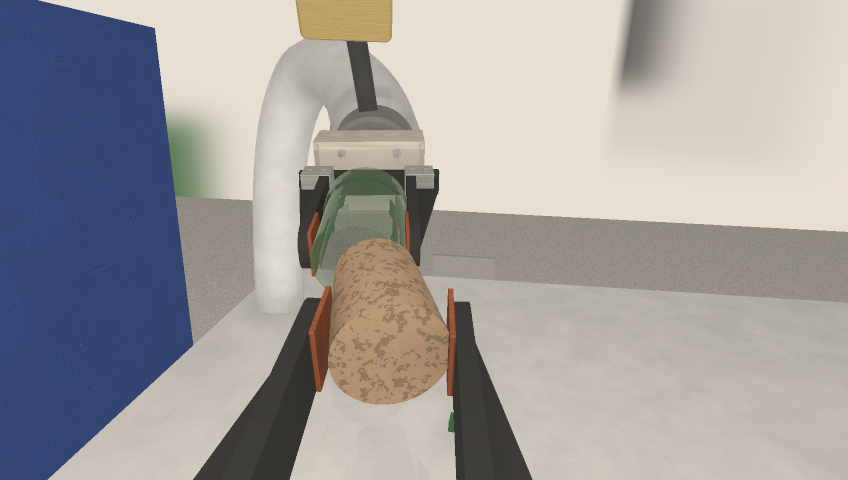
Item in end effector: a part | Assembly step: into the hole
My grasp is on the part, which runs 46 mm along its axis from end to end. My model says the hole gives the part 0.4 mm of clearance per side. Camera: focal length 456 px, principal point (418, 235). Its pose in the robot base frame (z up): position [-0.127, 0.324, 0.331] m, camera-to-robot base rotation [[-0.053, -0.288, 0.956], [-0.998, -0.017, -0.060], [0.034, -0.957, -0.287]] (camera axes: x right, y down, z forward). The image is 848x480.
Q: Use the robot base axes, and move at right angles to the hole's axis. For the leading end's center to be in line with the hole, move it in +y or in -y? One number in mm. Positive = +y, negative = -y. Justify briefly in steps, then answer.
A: Move right ≈ -7.3 mm, along [0.02, -0.99, -0.10]
Move away from the camera ≈ 11.0 mm, along [0.17, 0.10, -0.98]
y: -7.3 × -0.99 + 11.0 × 0.1 = 8.3 mm
Answer: 8.3

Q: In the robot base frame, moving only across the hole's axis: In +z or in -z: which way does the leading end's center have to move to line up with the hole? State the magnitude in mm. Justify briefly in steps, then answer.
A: Move right ≈ -7.3 mm, along [0.02, -0.99, -0.10]
Move away from the camera ≈ 11.0 mm, along [0.17, 0.10, -0.98]
z: -7.3 × -0.1 + 11.0 × -0.98 = -10.0 mm
Answer: 10.0 mm -z

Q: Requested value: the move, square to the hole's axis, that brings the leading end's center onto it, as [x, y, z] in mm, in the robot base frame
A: [1.8, 8.4, -10.0]

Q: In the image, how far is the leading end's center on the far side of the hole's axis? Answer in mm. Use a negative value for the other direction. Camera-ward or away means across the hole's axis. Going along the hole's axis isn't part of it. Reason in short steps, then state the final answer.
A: Leading end at (375, 275), hole at (358, 261)
Gap along the axis ≈ 27.4 mm
Pushed straight in, it lands at (378, 241)
Its miss has a component of 22.4 px toward the camera
Scale that way ≈ 2.04 px/mm
Offset = 22.4 / 2.04 = 11.0 mm
Answer: -11.0

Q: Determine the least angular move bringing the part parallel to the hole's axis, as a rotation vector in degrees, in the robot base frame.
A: [1, -2, -8]

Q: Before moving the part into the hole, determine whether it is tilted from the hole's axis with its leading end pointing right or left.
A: left

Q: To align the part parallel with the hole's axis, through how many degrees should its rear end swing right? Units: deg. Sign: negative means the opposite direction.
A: -8

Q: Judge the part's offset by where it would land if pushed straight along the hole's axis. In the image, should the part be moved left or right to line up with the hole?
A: Left

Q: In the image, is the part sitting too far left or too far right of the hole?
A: Right

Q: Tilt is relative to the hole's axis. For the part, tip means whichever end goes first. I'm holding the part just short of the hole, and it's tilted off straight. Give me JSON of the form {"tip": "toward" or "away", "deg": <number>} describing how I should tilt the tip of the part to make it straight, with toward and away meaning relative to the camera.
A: {"tip": "toward", "deg": 2}

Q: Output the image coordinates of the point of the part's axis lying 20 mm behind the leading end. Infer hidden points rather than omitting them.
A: (381, 305)

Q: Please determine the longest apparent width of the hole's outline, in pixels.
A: 79

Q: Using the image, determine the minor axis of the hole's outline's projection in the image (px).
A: 67

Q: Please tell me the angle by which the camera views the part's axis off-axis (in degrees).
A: 31

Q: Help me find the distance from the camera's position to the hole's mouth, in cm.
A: 20.0 cm

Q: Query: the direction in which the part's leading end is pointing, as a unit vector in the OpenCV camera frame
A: [-0.18, -0.42, 0.89]
